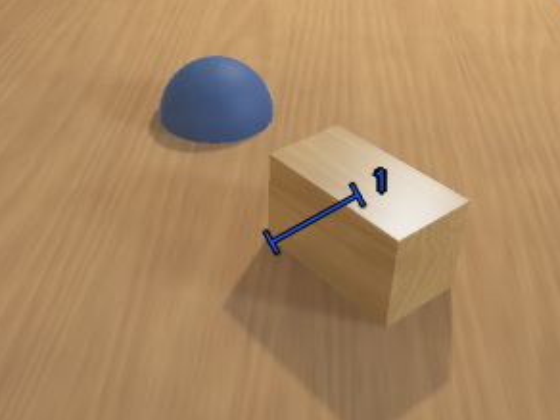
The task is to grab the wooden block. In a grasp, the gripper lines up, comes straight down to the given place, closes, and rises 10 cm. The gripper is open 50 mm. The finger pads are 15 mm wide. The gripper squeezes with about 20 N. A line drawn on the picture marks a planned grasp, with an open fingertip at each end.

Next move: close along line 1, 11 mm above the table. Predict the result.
It's held firmly, and lifts cleanly.
